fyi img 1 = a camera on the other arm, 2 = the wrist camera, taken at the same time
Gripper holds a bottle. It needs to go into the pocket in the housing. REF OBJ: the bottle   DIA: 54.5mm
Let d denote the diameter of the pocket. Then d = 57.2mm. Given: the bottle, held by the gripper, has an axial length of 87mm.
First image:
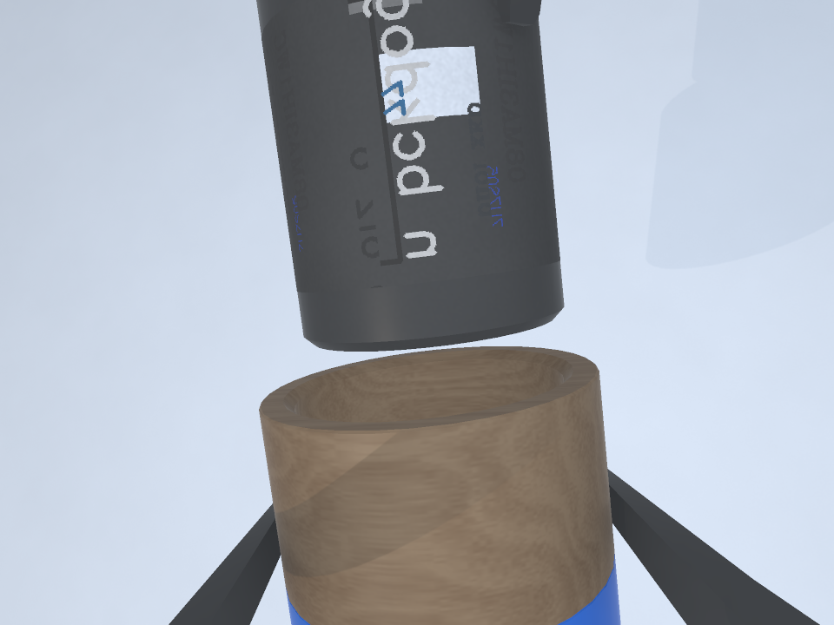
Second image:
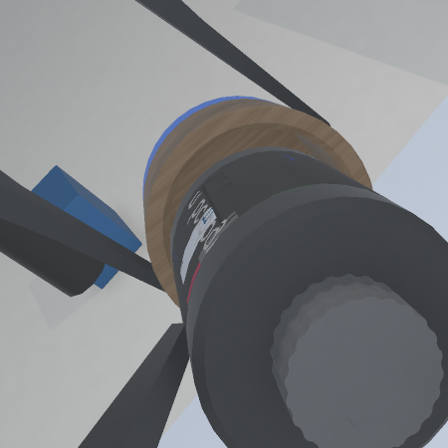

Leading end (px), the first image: (433, 327)
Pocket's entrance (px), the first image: (426, 378)
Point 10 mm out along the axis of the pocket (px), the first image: (421, 332)
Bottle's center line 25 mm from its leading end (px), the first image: (419, 209)
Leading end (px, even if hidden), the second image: (266, 240)
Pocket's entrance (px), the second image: (265, 223)
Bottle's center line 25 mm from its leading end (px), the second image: (284, 265)
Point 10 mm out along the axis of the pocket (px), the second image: (271, 231)
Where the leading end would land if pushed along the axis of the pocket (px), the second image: (259, 230)
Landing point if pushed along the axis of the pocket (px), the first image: (439, 377)

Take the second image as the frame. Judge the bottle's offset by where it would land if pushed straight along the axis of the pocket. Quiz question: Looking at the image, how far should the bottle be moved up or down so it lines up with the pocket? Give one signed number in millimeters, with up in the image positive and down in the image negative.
+2.1 mm

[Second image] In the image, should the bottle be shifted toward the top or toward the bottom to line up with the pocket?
Toward the top

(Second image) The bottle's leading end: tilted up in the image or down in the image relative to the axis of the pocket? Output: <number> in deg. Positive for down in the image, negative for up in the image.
0

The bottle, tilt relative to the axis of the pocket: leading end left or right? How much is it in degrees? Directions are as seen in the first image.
0 degrees
